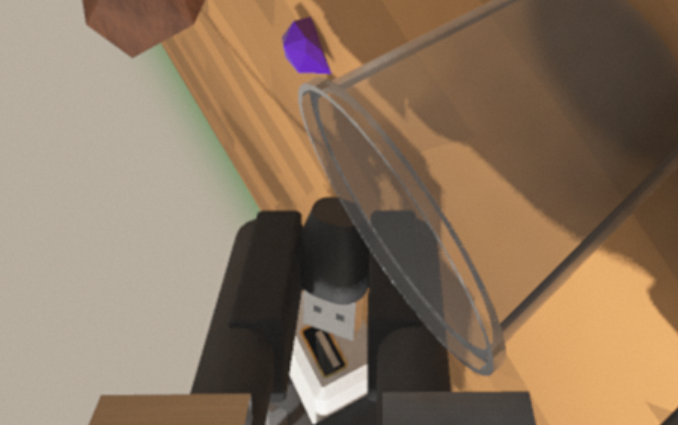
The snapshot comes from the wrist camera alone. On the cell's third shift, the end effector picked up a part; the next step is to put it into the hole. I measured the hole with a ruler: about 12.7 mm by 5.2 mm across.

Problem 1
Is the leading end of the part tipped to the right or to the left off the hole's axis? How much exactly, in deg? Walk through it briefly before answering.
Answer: Leading end at (332, 324)
30 mm back along its center line: (337, 217)
If it were straight, that would be at (325, 230)
The difference has a component of 13.1 px to the right
At about 5.07 px/mm, that's 13.1 / 5.07 = 2.6 mm
Its back end leans asin(2.6 / 30) = 5° that way, so its leading end points to the left
Answer: Left, 5°

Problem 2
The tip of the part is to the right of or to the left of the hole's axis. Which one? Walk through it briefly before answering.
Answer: Leading end at (332, 324), hole at (323, 348)
Gap along the axis ≈ 9.3 mm
Pushed straight in, it lands at (333, 350)
Its miss has a component of 10.0 px to the right
Scale that way ≈ 4.53 px/mm
Offset = 10.0 / 4.53 = 2.2 mm
Answer: Right

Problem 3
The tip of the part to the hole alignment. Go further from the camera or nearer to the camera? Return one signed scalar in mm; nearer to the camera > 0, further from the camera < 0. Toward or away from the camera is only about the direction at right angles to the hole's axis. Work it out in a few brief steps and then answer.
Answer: Leading end at (332, 324), hole at (323, 348)
Gap along the axis ≈ 9.3 mm
Pushed straight in, it lands at (333, 350)
Its miss has a component of 3.6 px nearer to the camera
Scale that way ≈ 4.13 px/mm
Offset = 3.6 / 4.13 = 0.9 mm
Answer: -0.9

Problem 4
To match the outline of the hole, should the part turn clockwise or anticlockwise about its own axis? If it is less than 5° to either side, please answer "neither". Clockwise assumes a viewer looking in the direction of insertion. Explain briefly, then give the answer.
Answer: Across its leading end, its midline runs from (307, 315) to (357, 333)
Matched to the hole, that would run from (320, 304) to (344, 345)
So it's rolled about 39° anticlockwise
Answer: Clockwise

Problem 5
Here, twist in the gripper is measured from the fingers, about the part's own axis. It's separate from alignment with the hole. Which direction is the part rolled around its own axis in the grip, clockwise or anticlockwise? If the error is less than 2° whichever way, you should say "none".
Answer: Clockwise

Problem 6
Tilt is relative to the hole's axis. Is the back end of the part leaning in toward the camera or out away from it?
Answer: away
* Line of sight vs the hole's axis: 33°
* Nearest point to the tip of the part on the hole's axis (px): (321, 322)
